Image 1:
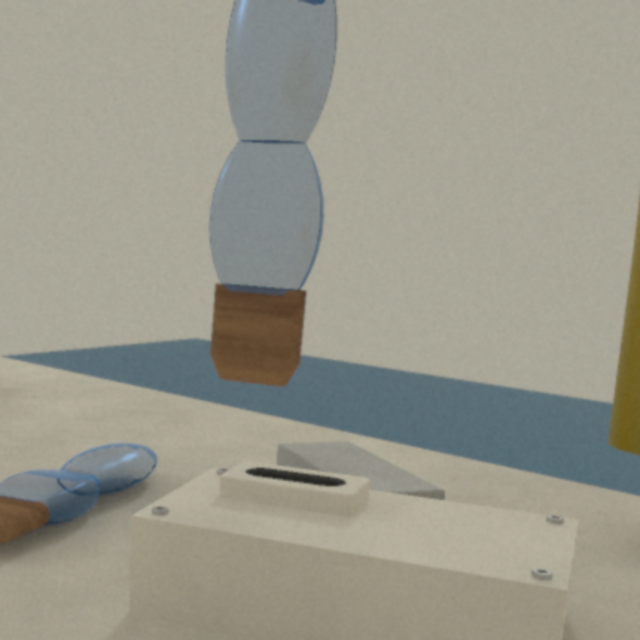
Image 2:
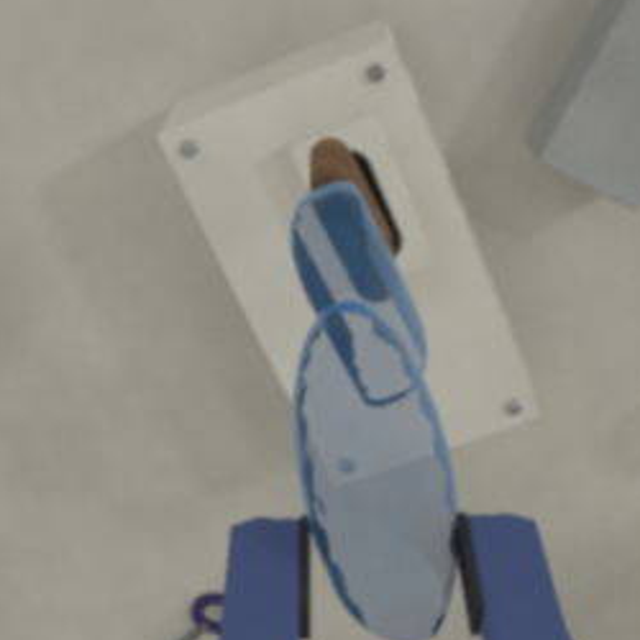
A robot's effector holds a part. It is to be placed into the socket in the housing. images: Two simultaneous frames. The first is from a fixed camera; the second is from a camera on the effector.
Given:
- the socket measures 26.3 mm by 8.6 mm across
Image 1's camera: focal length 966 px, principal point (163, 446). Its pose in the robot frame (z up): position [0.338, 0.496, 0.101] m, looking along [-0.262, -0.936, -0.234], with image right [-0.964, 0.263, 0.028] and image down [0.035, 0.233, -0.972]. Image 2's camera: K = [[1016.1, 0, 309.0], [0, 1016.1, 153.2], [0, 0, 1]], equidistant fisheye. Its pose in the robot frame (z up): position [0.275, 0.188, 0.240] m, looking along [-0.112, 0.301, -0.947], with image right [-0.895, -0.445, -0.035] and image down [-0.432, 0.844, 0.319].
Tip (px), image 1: (252, 381)
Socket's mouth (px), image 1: (294, 476)
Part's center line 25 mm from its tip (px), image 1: (260, 290)
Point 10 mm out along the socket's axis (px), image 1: (297, 441)
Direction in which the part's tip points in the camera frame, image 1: [-0.06, 0.97, 0.22]
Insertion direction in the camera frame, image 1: [-0.03, 0.97, 0.23]
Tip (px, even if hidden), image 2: (349, 185)
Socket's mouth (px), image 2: (363, 207)
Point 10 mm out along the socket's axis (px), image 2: (364, 225)
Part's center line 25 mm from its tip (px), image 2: (354, 238)
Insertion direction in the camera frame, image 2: [0.03, -0.32, 0.95]
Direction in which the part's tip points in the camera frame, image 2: [0.00, -0.33, 0.94]
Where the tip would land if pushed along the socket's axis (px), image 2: (349, 145)
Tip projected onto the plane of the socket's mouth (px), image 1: (248, 467)
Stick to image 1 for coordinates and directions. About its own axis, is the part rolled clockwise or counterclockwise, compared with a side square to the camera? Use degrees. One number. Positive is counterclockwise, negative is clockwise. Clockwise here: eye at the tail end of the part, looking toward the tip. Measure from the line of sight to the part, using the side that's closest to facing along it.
-17
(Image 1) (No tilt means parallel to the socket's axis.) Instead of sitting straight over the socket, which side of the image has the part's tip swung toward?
Left
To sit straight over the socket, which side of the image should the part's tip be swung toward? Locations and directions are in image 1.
Right
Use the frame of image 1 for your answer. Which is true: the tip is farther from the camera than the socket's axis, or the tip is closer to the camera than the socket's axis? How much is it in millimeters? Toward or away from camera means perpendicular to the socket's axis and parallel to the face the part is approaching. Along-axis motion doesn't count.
6.8 mm farther
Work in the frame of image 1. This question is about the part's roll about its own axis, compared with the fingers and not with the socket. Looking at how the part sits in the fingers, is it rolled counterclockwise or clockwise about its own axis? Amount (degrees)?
26 degrees counterclockwise
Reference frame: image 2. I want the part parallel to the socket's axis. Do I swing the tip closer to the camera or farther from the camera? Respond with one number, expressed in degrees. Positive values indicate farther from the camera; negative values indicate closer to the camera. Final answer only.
+1
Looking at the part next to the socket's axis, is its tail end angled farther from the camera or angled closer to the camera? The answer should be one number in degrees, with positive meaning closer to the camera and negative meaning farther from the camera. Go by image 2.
-1
